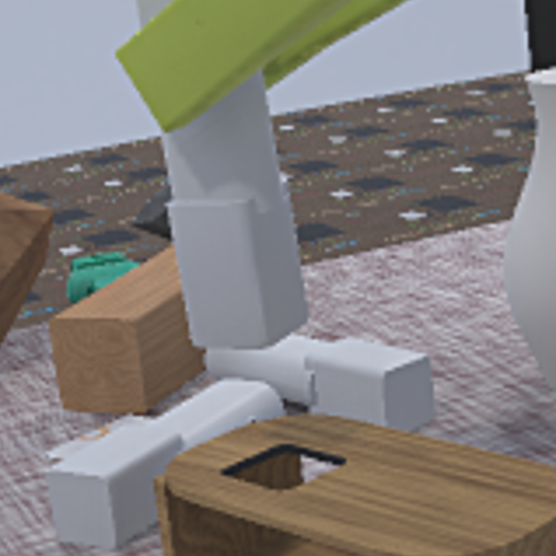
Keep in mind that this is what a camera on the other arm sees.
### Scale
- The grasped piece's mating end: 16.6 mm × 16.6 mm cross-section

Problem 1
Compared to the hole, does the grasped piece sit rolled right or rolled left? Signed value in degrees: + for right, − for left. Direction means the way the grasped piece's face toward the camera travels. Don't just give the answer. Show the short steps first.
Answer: Across its lower end, its midline runs from x=214, y=332 to x=290, y=334
Matched to the hole, that would run from x=221, y=329 to x=282, y=338
So it's rolled about 15° right
Answer: +15

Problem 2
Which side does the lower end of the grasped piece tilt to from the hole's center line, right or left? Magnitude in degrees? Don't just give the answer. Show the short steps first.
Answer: Lower end at x=251, y=333
30 mm back along its center line: x=223, y=168
If it were straight, that would be at x=231, y=166
The difference has a component of 8.5 px left
At about 5.83 px/mm, that's 8.5 / 5.83 = 1.5 mm
Its top leans asin(1.5 / 30) = 3° that way, so its lower end points right
Answer: 3° right

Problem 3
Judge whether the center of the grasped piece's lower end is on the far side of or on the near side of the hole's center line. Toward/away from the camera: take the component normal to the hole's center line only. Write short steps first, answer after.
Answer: Lower end at x=251, y=333, hole at x=283, y=466
Gap along the axis ≈ 23.4 mm
Pushed straight in, it lands at x=265, y=457
Its miss has a component of 10.9 px to the far side
Scale that way ≈ 2.0 px/mm
Offset = 10.9 / 2.0 = 5.4 mm
Answer: Far side

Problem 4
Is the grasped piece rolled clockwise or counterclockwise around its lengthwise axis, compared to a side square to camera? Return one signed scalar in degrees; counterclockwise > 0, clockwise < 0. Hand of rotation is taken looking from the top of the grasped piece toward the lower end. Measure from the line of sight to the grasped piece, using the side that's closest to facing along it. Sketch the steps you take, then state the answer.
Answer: Across its lower end, its midline runs from x=214, y=332 to x=290, y=334
Square to the camera, that would run from x=207, y=341 to x=295, y=326
So it's rolled about 34° clockwise
Answer: -34

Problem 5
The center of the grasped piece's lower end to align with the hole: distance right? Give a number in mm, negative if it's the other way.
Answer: +3.0
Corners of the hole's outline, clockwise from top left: x=217, y=472, x=283, y=442, x=350, y=460, x=283, y=491
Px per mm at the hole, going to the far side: 2.0
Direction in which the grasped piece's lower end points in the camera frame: [0.19, 0.93, 0.30]
